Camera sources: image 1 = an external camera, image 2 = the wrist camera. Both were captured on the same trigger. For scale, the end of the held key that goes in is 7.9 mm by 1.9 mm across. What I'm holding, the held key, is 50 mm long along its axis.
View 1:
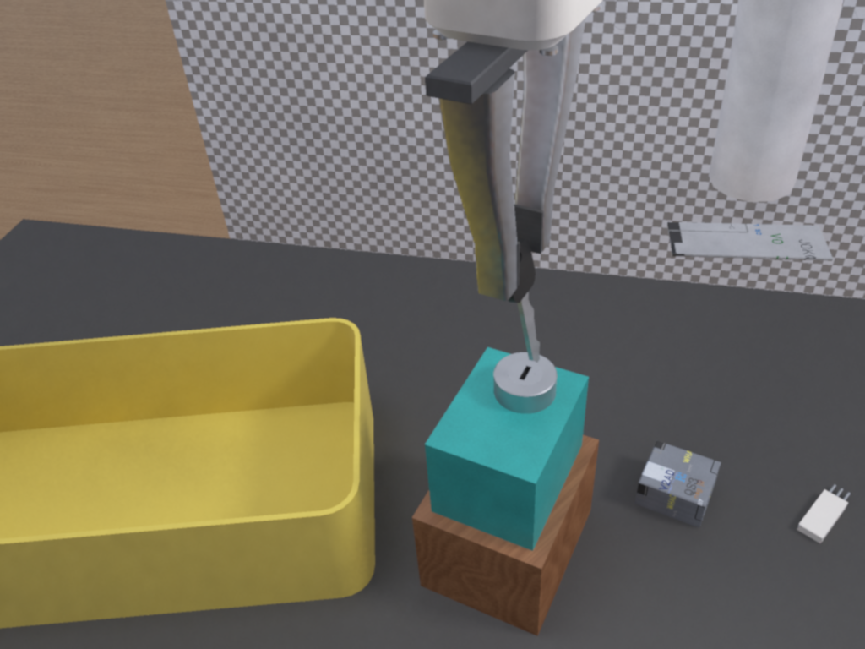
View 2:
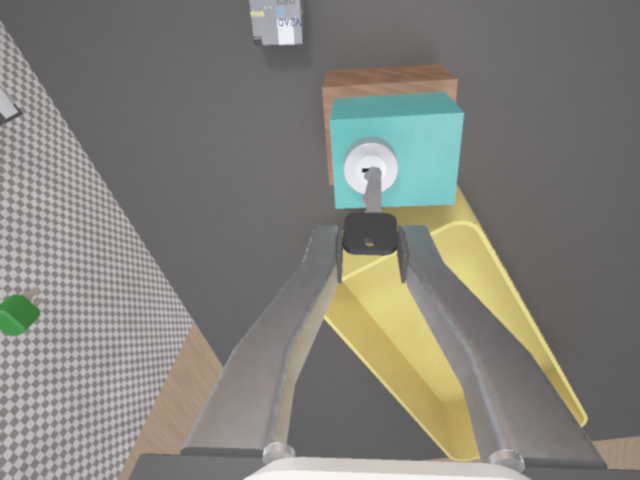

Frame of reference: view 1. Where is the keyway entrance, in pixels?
(525,373)

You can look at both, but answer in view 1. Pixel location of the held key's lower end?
(536,360)

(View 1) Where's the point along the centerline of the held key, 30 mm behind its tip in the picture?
(523,295)

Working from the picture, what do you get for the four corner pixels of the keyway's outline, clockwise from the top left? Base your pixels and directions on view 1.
(526,365), (531,367), (524,380), (518,379)

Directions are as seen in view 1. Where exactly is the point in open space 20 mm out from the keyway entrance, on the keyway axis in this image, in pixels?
(526,336)

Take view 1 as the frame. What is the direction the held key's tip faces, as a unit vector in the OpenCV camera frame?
[0.23, 0.83, 0.51]

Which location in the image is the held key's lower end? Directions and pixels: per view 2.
(372,168)

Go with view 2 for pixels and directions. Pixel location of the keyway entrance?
(370,170)

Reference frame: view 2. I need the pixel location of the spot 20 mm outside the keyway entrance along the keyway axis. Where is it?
(372,188)

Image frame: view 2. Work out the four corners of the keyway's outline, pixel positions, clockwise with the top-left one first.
(361,168), (379,167), (379,172), (361,172)

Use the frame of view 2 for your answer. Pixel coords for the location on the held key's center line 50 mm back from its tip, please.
(369,251)

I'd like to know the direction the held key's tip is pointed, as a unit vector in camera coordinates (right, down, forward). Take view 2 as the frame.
[0.10, -0.70, 0.71]

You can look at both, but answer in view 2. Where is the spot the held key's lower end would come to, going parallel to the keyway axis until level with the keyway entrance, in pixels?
(371,160)

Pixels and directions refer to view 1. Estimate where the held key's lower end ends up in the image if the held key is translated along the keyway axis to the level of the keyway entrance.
(535,377)

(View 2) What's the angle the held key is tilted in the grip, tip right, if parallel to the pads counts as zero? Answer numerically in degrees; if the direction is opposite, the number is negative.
3

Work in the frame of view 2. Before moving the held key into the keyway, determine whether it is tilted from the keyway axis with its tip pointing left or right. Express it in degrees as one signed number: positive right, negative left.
4

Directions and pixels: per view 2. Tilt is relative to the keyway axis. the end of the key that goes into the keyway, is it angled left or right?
right

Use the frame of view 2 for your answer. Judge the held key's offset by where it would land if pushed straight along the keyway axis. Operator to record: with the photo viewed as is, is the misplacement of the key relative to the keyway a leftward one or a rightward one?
Rightward

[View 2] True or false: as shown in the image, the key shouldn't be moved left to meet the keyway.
False

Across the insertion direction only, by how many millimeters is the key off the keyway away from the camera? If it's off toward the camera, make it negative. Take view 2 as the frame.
-4.7 mm

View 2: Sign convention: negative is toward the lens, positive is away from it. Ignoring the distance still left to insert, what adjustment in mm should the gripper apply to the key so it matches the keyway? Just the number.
4.7

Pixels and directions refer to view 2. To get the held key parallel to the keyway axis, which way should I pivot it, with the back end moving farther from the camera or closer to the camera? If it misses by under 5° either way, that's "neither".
Closer

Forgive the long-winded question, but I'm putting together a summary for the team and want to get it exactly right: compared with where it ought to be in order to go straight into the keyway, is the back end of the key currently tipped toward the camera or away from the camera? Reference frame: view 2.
Away
